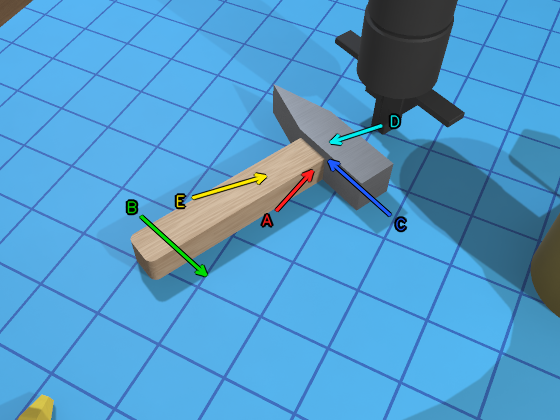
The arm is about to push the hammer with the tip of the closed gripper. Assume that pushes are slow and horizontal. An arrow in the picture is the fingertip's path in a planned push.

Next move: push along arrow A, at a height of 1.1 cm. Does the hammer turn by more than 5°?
Yes.
